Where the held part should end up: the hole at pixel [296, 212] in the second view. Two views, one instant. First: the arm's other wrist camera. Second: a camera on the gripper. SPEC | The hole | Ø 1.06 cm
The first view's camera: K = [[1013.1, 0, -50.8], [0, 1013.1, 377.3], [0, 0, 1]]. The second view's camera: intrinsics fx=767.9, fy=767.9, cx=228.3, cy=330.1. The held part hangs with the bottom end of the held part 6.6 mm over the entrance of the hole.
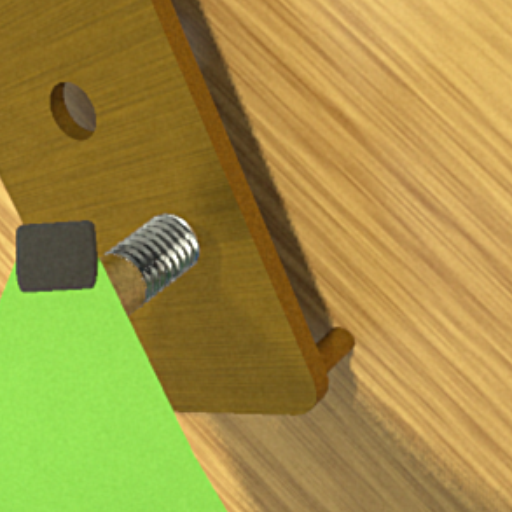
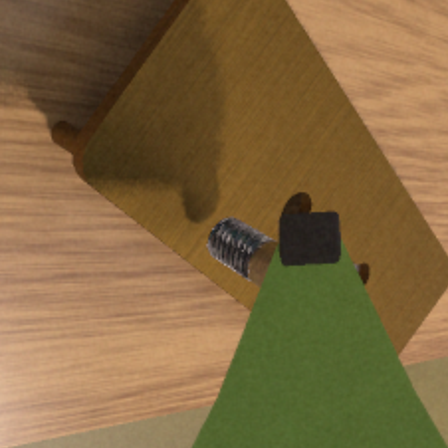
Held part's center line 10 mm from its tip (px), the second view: (254, 256)
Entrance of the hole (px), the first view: (72, 111)
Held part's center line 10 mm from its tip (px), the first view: (135, 270)
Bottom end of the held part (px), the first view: (175, 239)
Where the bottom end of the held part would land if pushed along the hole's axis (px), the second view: (204, 225)

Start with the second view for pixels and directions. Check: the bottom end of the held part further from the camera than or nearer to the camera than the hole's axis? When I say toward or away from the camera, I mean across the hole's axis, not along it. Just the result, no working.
Nearer
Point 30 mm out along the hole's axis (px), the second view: (390, 263)
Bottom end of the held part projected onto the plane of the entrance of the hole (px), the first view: (201, 220)
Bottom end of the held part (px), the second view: (223, 237)

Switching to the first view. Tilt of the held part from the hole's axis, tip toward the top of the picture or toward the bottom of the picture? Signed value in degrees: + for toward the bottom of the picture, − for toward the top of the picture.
0
